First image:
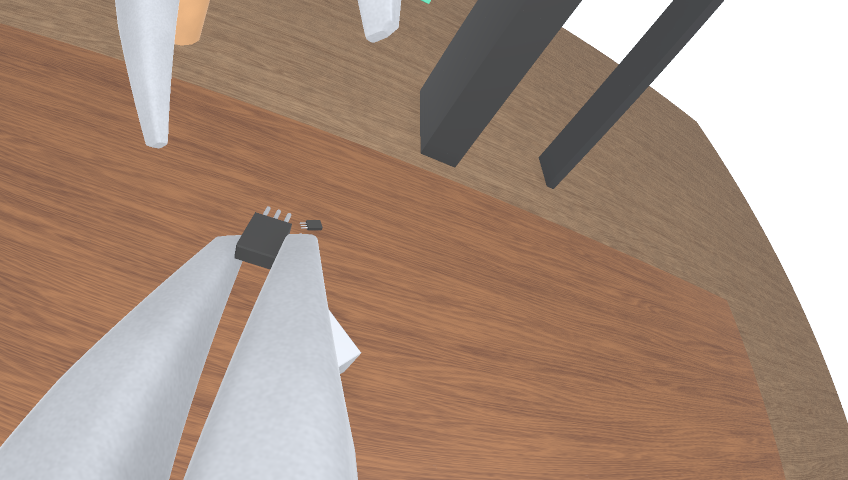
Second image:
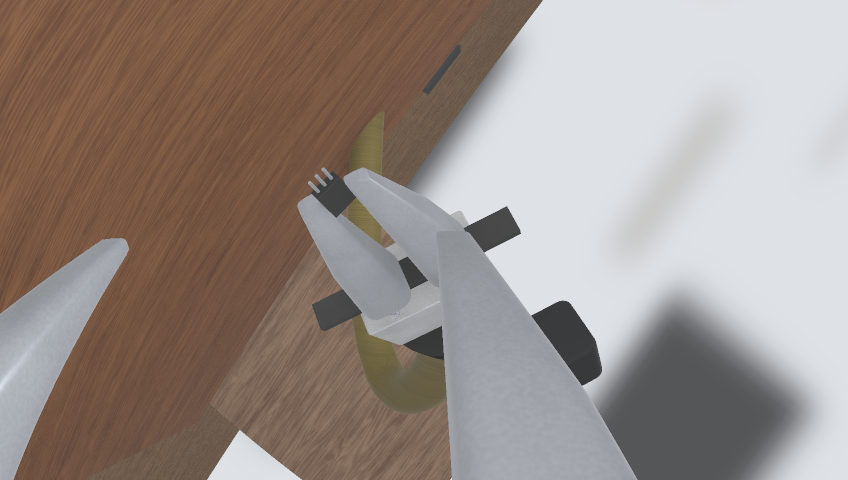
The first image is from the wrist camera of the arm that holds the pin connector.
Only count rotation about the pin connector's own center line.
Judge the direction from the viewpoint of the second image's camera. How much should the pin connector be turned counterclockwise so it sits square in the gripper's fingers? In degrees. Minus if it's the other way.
-21
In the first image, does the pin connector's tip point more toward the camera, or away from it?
away
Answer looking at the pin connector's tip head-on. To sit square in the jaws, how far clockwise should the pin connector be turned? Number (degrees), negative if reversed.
21
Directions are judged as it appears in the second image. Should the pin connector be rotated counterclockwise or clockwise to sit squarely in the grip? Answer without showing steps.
clockwise
